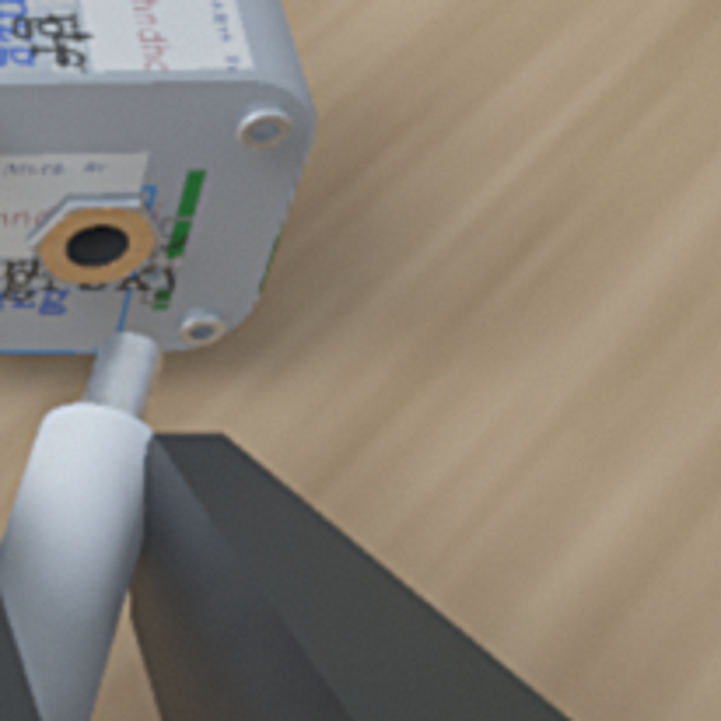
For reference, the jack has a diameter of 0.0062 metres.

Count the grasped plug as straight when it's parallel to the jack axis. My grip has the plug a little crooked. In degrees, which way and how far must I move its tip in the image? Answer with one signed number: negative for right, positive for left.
21°
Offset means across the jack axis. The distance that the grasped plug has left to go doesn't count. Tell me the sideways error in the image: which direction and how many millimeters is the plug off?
Right, 1.7 mm
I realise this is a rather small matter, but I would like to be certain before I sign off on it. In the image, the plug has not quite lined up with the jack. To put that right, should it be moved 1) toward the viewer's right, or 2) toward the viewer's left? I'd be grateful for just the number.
2
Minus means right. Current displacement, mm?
-1.7 mm
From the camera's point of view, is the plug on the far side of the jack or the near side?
The near side
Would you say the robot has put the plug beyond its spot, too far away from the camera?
No
